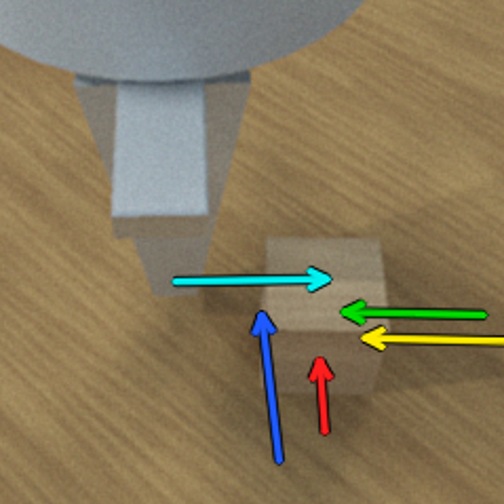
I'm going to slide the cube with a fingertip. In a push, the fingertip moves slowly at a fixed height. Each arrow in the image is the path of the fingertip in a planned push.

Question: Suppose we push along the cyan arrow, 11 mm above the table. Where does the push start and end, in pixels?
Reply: From (175, 281) to (327, 279)

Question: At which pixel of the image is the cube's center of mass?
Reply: (319, 316)

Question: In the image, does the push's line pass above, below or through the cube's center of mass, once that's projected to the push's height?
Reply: Above it

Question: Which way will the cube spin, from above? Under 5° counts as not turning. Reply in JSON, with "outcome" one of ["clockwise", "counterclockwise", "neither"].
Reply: {"outcome": "clockwise"}
